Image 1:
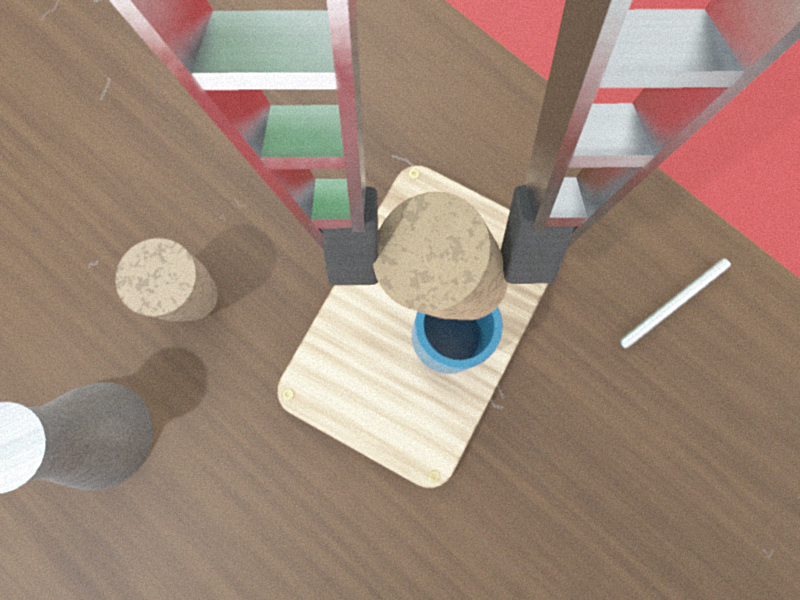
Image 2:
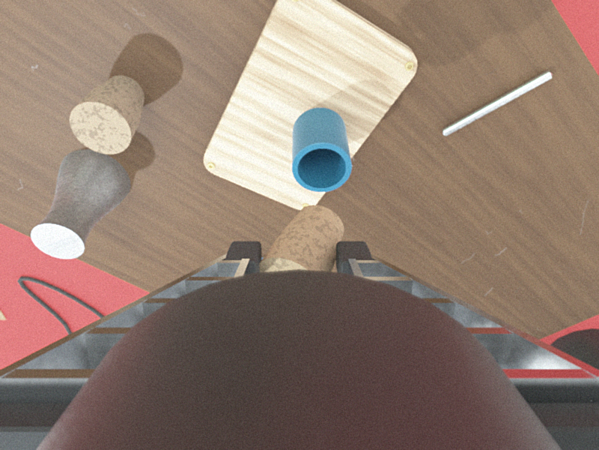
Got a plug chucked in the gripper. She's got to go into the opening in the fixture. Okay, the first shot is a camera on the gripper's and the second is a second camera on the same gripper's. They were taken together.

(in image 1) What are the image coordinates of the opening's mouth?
[459, 324]
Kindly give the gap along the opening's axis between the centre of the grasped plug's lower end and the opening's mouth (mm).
43.0 mm
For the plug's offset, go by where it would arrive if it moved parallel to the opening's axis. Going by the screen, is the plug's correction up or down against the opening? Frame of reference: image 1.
The correction is down on the screen.
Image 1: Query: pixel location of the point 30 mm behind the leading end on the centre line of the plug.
[430, 251]
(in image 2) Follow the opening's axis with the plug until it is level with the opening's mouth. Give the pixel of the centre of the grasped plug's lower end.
[316, 160]
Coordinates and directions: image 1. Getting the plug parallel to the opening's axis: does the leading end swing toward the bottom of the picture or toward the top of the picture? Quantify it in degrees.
0 degrees
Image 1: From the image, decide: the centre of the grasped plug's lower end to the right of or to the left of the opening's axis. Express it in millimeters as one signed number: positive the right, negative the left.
-2.5
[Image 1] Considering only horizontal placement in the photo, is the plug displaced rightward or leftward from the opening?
It's displaced leftward.
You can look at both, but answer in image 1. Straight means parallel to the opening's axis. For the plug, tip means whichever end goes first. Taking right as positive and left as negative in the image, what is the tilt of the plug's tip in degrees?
22°
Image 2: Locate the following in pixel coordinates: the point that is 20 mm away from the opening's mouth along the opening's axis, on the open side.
[323, 196]
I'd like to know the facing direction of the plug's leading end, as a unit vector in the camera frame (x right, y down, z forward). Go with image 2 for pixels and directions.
[0.38, -0.63, 0.68]
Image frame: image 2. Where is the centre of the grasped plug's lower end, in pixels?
[320, 224]
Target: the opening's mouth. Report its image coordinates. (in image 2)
[321, 169]
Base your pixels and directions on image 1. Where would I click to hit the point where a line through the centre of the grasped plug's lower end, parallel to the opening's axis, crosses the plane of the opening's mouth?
[450, 309]
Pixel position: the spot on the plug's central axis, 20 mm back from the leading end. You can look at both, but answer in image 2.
[300, 260]
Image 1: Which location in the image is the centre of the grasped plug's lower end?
[469, 281]
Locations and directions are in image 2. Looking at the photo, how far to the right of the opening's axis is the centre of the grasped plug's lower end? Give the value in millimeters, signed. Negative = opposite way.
-2.0
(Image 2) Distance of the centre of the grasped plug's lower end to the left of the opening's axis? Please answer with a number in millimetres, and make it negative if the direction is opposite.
2.0
